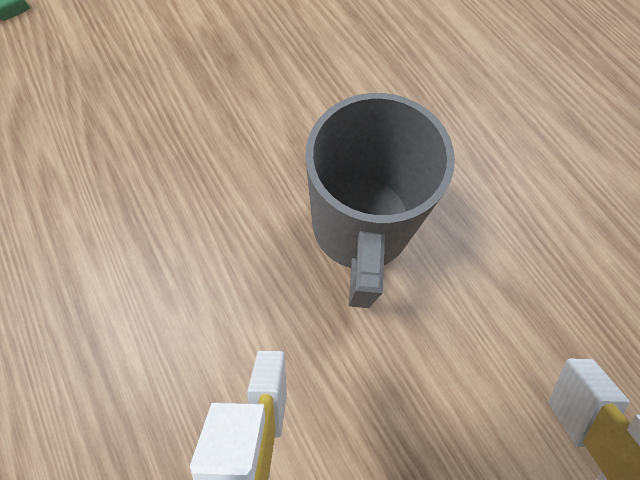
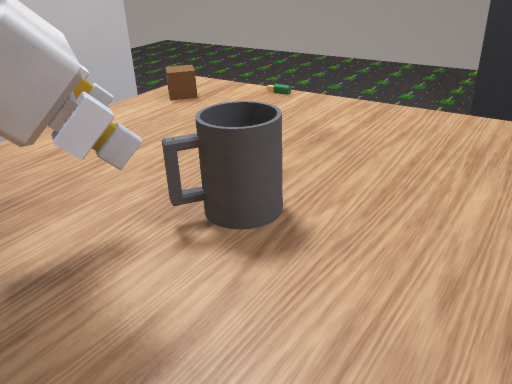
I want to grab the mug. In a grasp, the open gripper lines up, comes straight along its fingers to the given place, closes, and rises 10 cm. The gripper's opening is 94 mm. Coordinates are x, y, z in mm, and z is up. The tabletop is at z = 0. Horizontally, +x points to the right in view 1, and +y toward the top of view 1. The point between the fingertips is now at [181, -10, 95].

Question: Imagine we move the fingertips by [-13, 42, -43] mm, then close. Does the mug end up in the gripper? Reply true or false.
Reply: true

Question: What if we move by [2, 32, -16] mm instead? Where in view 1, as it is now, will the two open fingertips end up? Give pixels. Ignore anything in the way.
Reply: [295, 290] and [520, 295]

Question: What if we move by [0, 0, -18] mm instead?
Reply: [290, 372] and [528, 378]
